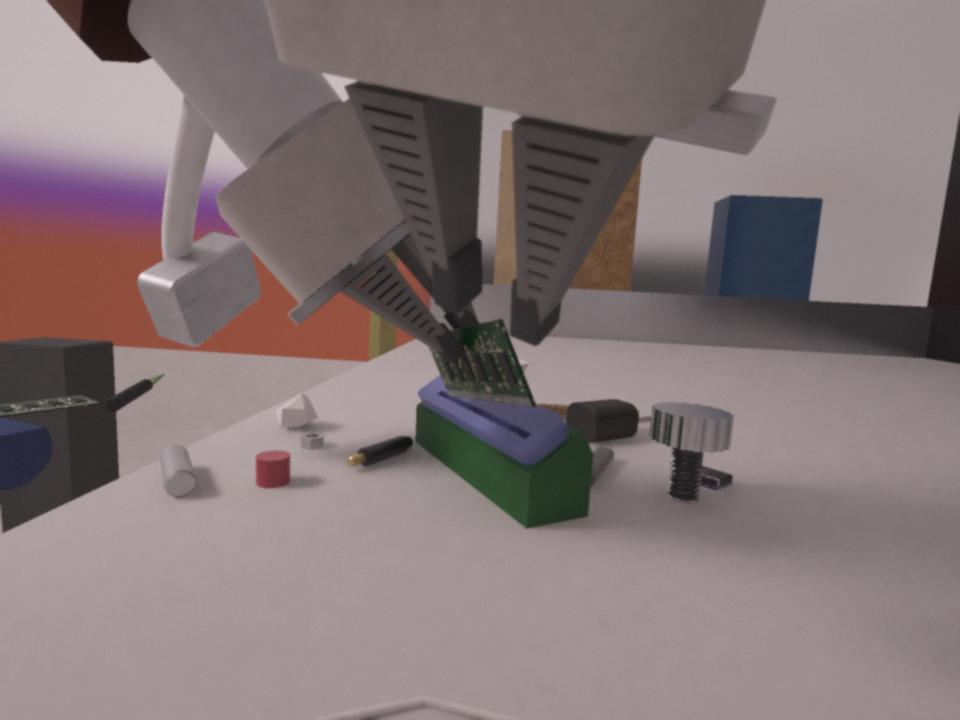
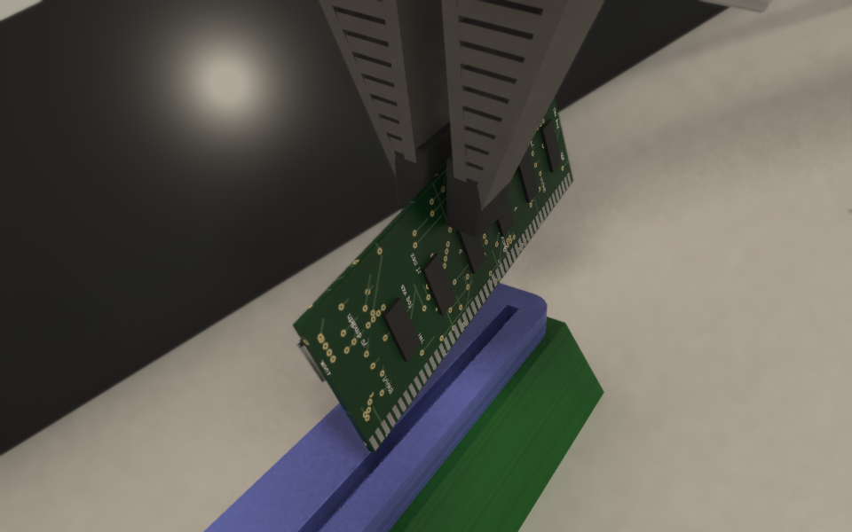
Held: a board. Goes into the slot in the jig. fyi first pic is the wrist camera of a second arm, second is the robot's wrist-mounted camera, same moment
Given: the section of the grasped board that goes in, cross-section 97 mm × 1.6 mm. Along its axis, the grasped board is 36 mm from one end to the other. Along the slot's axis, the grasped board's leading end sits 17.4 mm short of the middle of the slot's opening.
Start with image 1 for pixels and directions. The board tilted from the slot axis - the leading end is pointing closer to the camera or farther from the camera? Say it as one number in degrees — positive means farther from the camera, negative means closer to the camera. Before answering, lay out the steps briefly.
If it were straight, the board would be seen about 64° from end-on
It's seen about 78° from end-on
Its back end leans 78 - 64 = 14° farther from the camera, so its leading end points closer to the camera
Answer: -14
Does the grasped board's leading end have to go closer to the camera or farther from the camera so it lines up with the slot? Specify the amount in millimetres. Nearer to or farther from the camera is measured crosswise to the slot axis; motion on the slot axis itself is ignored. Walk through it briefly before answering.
Image 1: leading end at (484, 400), slot at (477, 410)
Image 2: leading end at (488, 293), slot at (410, 418)
Let g be the gap along the axis, d the offset away from image 1's camera, and s the offset to the right in image 1
s ≈ 5.8 mm
In image 1 it looks 2.3 mm out along the axis: 0.89 g + 0.45 d - 0.01 s = 2.3
In image 2 it looks 22.0 mm across the axis (right is positive): -0.84 d - 0.54 s = 22.0
Solving: g = 17.8 mm, d = -29.9 mm
Answer: Farther, 29.9 mm
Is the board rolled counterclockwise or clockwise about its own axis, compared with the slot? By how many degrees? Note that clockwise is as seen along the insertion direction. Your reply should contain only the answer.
Clockwise, 1 degree
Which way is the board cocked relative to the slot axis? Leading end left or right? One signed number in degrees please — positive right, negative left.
-7
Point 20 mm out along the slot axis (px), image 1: (459, 379)
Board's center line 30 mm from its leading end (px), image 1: (460, 340)
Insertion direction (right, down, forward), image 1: [0.44, 0.82, 0.37]
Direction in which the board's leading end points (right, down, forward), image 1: [0.37, 0.92, 0.13]
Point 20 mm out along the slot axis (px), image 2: (403, 350)
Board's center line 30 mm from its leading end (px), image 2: (452, 190)
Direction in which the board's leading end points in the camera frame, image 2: [0.32, 0.77, 0.56]
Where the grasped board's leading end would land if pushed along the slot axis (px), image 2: (489, 348)
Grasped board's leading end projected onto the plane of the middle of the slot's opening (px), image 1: (500, 429)
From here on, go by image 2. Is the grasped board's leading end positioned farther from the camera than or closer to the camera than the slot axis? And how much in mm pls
Farther, 22.9 mm
